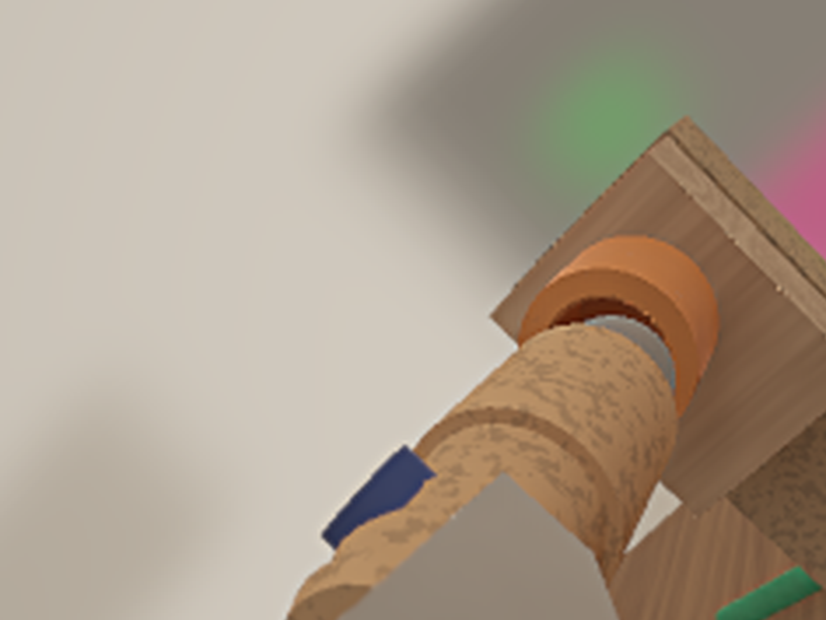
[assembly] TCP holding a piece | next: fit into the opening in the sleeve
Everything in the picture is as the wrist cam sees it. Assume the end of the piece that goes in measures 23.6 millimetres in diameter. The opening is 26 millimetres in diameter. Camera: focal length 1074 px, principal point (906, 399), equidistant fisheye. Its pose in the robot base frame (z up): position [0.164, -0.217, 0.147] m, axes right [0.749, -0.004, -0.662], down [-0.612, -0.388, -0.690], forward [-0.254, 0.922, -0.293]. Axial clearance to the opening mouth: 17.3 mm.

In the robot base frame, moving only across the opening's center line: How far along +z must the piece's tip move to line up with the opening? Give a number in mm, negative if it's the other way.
2
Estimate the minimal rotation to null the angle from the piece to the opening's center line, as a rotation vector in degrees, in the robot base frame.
[2, 0, -4]
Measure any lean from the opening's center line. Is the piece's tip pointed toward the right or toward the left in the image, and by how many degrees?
Toward the left, 2°
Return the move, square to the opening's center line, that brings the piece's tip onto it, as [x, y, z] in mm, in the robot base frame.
[-7.6, 0.0, 2.0]
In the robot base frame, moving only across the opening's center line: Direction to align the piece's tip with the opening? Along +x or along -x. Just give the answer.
-x
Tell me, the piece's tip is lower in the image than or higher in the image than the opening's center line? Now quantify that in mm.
Higher, 3 mm
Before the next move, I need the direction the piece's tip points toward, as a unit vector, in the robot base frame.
[-0.07, 1.00, -0.04]
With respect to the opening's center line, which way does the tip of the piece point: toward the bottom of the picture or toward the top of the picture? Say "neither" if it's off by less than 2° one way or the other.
Down
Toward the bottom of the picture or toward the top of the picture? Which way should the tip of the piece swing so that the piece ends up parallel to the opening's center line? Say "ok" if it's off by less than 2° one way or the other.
Up
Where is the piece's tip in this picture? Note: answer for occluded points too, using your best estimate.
(616, 374)
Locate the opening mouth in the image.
(606, 359)
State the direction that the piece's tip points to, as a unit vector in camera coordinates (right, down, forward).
[-0.03, -0.32, 0.95]
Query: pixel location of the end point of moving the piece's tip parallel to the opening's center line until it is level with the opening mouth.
(637, 343)
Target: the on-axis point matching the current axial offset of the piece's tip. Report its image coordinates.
(583, 391)
